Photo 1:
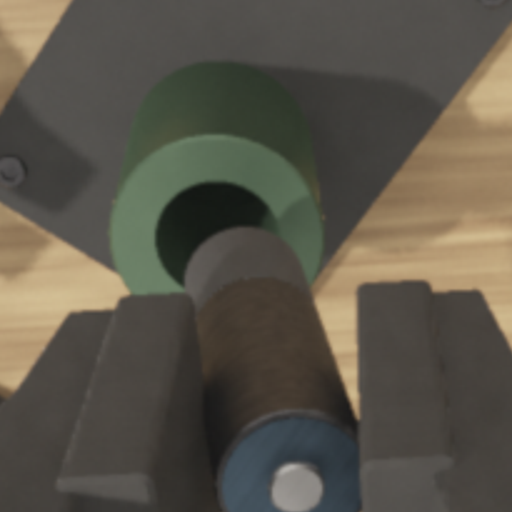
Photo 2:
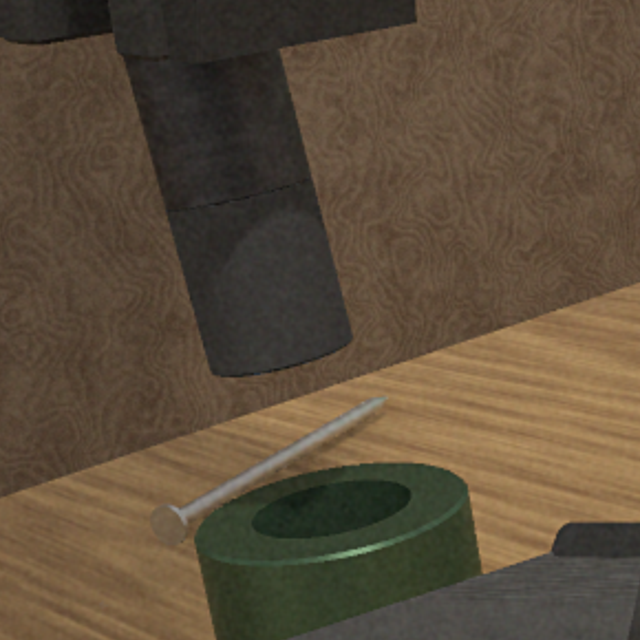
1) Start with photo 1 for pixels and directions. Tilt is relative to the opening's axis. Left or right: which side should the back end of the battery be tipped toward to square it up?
Left
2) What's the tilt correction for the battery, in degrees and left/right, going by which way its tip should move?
5° right
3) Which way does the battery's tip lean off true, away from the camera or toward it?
Away
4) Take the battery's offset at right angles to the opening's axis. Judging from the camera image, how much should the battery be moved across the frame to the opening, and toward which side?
3.4 mm toward the left
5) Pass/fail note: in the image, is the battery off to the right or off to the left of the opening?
Off to the right
